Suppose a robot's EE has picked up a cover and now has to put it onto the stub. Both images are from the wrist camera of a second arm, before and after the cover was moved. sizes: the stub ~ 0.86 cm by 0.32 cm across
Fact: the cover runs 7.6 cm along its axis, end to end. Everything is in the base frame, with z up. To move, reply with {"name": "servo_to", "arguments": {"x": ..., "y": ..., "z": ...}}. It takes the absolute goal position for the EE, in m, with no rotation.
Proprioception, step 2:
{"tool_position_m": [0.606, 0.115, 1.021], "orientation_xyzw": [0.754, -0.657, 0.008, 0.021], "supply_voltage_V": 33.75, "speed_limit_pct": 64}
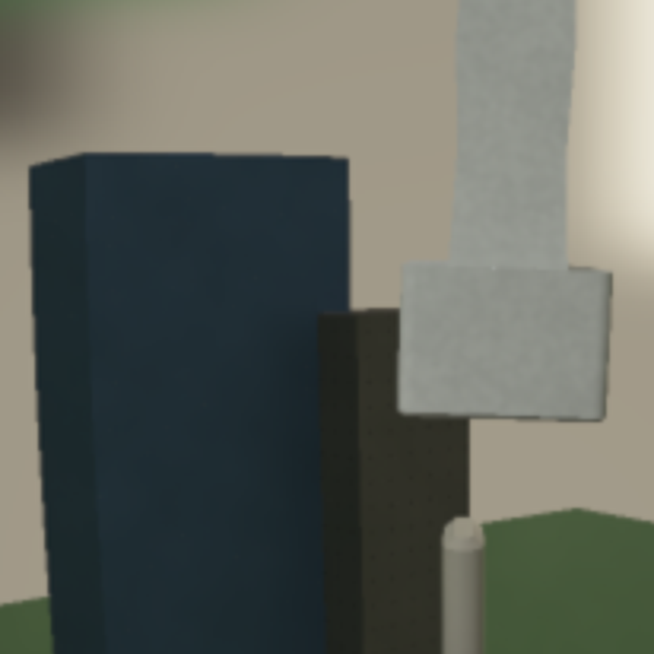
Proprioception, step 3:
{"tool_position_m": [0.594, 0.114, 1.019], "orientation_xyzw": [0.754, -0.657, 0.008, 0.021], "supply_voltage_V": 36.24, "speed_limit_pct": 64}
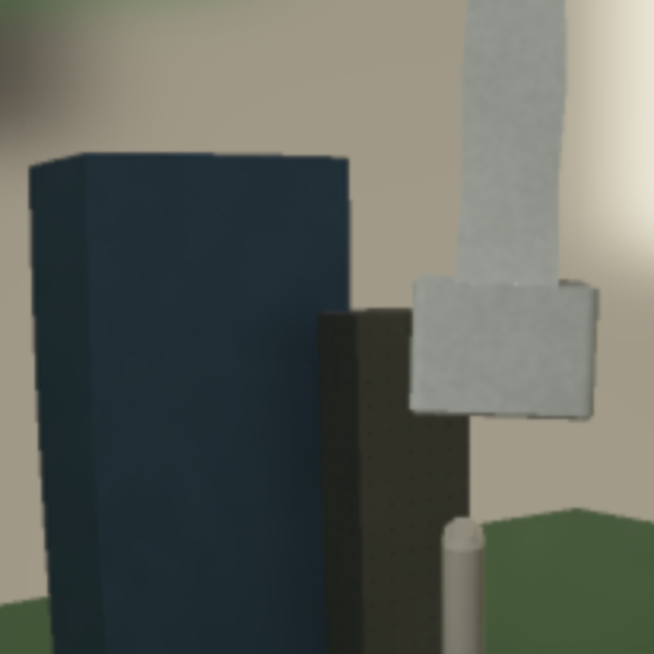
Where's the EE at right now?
[0.594, 0.114, 1.019]
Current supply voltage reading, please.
36.24 V
